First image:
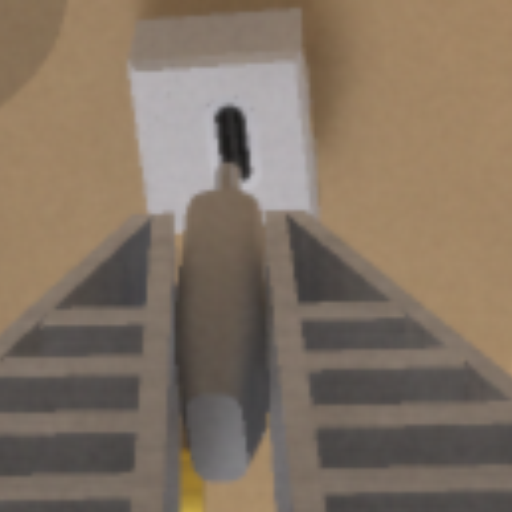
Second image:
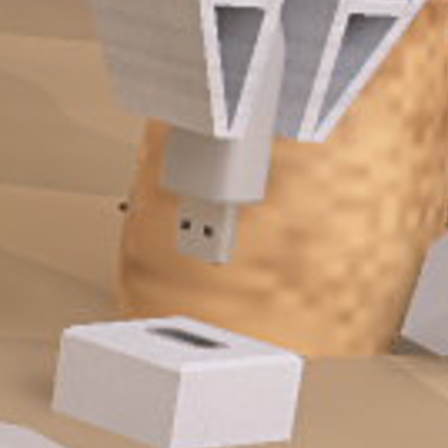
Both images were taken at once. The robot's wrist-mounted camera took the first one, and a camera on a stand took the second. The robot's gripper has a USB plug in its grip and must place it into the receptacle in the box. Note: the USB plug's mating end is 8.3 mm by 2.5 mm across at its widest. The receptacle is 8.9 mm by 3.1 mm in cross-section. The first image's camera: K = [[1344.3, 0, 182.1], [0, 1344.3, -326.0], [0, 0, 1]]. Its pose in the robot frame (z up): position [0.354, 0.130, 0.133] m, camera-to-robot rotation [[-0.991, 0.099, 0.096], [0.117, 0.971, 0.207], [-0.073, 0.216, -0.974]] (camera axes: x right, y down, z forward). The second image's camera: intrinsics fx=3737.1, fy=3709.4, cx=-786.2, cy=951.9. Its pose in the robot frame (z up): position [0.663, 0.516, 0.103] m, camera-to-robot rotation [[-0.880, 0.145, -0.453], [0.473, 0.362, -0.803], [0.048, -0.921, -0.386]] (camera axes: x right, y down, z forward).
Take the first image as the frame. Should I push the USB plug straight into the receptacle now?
Yes. It's lined up and straight, so slide it straight in.
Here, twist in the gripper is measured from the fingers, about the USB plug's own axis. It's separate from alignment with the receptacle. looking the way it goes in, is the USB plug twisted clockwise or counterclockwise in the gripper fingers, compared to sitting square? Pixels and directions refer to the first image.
counterclockwise
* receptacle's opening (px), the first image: (233, 144)
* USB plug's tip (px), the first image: (230, 200)
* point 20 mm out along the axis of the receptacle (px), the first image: (225, 271)
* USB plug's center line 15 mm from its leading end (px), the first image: (224, 305)
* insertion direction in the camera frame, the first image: [0.07, -0.22, 0.97]
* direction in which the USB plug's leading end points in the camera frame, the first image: [0.07, -0.21, 0.98]
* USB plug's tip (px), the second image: (201, 257)
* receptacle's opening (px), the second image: (186, 338)
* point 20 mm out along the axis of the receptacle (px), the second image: (213, 160)
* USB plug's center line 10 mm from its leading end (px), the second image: (214, 167)
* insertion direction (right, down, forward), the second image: [-0.05, 0.92, 0.39]
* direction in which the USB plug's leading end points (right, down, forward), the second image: [-0.05, 0.92, 0.38]
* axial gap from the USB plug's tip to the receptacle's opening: 9 mm
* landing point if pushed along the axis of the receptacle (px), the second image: (188, 338)
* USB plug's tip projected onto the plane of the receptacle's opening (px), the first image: (234, 146)
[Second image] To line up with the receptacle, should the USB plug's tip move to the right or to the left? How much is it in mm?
0 mm
